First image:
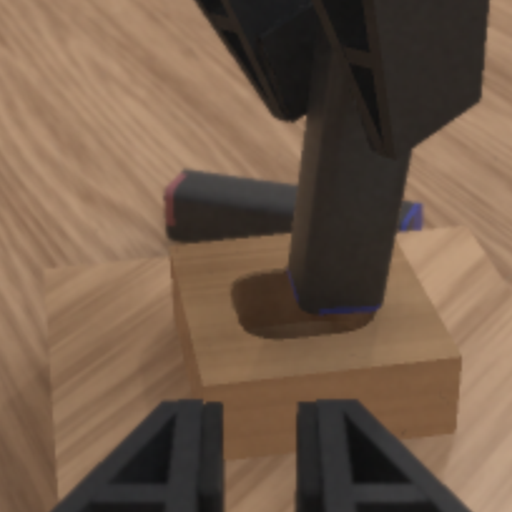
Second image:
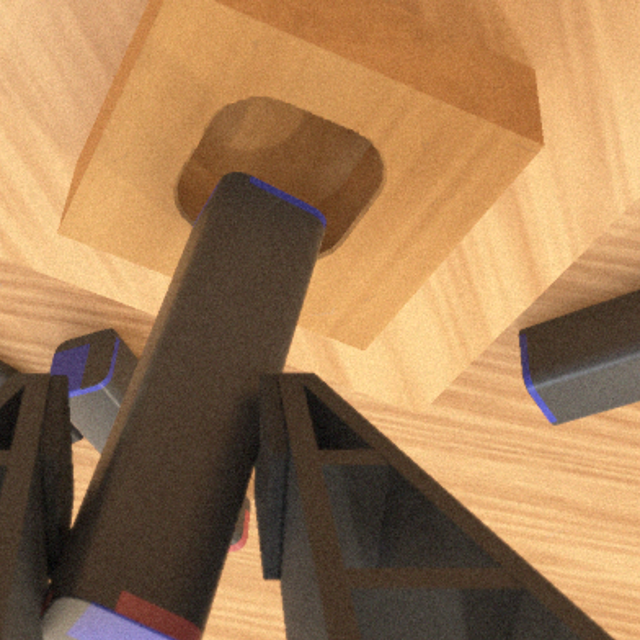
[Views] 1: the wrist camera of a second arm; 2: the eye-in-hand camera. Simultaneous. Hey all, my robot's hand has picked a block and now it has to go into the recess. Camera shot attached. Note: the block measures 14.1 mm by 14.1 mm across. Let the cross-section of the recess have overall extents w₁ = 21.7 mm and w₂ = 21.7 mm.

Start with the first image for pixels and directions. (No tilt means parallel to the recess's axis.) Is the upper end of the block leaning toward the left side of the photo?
No
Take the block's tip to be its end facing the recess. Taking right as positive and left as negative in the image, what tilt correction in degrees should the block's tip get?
6°
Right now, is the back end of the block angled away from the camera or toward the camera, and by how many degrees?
Toward the camera, 7 degrees
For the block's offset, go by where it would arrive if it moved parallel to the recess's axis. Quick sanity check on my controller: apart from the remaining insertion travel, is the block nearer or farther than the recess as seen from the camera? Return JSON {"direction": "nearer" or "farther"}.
{"direction": "farther"}
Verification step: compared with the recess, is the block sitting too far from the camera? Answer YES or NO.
YES
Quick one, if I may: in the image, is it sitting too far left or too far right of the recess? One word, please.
right
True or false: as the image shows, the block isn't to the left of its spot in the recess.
True
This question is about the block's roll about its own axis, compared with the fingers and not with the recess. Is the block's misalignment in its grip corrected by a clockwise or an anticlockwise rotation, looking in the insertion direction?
Anticlockwise
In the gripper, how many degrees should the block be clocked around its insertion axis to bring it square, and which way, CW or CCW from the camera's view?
21° CCW
